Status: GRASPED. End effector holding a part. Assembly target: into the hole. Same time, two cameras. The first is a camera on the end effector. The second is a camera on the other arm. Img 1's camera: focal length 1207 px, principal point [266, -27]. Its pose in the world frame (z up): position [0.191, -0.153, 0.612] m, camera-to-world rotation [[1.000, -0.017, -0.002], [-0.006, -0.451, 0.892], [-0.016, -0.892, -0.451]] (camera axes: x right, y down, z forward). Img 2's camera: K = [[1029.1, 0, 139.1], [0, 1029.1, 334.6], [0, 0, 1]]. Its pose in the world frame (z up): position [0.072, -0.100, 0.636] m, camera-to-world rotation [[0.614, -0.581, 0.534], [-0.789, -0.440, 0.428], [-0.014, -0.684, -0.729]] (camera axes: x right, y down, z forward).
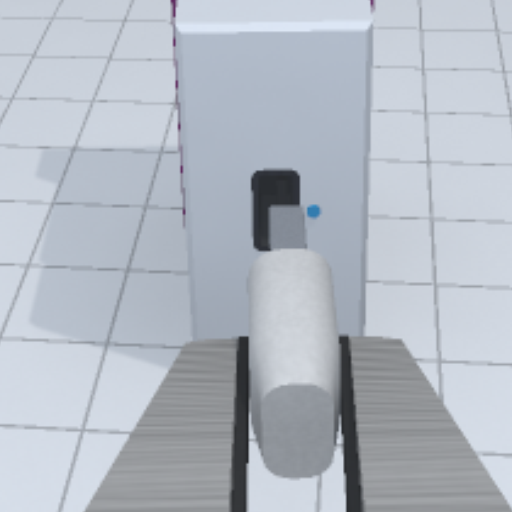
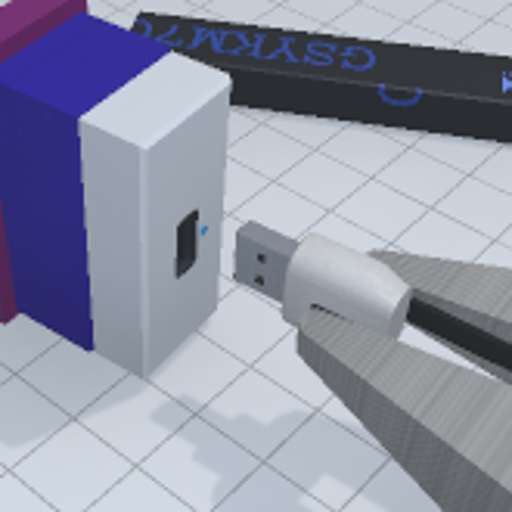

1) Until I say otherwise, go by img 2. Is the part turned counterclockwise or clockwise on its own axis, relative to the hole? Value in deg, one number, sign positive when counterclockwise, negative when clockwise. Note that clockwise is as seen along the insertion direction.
1
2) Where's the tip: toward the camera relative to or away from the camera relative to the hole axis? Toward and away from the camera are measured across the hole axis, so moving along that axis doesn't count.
toward
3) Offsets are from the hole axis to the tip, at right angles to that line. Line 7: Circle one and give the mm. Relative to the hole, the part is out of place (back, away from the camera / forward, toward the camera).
Forward, toward the camera, 1.8 mm
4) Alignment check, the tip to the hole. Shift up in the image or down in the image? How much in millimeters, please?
3.5 mm down
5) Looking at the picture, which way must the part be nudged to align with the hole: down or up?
Down
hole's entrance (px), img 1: [276, 211]
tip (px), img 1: [286, 241]
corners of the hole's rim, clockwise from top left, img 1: [257, 175], [293, 174], [294, 245], [259, 246]
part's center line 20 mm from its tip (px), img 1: [293, 353]
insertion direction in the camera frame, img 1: [-0.01, -0.45, 0.89]
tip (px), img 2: [240, 249]
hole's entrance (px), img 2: [186, 244]
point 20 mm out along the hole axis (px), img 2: [275, 288]
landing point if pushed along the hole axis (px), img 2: [191, 225]
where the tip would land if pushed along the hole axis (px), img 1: [285, 189]
